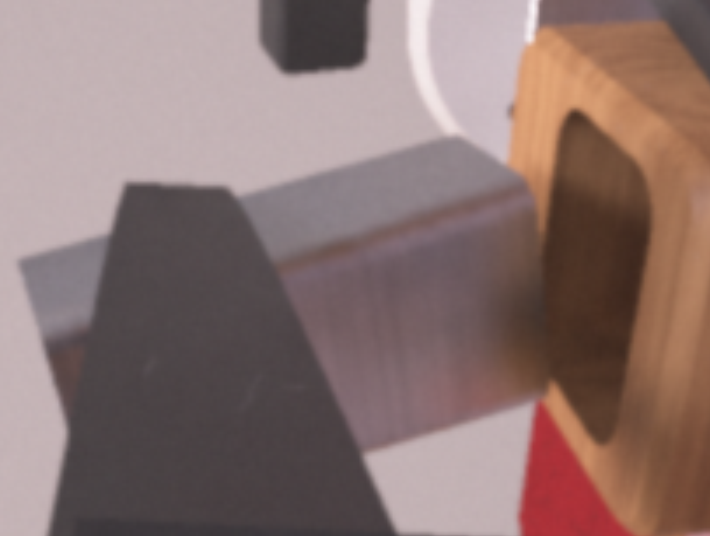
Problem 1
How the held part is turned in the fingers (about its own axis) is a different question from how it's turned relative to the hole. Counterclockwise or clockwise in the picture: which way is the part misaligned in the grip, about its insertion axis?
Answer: counterclockwise

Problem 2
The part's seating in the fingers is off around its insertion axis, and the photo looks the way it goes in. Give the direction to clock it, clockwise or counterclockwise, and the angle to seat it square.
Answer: clockwise, 3°

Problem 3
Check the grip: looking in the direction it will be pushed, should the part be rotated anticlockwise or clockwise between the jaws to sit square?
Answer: It should be rotated clockwise between the jaws.

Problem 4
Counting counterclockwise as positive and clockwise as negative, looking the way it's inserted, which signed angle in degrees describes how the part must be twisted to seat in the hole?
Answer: -3°

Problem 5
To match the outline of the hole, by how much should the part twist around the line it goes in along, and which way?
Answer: Clockwise, 3°.

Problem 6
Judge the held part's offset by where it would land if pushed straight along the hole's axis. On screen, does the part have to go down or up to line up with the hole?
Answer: Down

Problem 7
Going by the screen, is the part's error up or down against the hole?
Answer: The error is up on the screen.

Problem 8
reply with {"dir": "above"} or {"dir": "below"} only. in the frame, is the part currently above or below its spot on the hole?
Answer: {"dir": "above"}

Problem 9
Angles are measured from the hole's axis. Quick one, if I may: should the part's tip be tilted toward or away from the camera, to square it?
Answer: Toward

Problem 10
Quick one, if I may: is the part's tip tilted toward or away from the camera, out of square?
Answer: Away

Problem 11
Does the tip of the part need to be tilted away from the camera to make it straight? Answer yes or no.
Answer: no

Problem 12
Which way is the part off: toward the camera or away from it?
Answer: Away from the camera, 8.2 mm.

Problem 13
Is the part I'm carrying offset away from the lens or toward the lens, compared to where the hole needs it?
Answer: It's offset away from the lens.

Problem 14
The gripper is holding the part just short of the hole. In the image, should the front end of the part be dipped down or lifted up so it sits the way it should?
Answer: down
